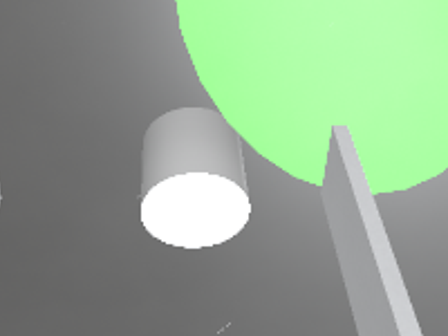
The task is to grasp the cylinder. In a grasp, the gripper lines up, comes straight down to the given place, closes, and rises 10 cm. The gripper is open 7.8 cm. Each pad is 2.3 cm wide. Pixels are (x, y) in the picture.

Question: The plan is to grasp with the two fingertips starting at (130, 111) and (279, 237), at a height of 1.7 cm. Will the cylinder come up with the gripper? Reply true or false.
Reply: true
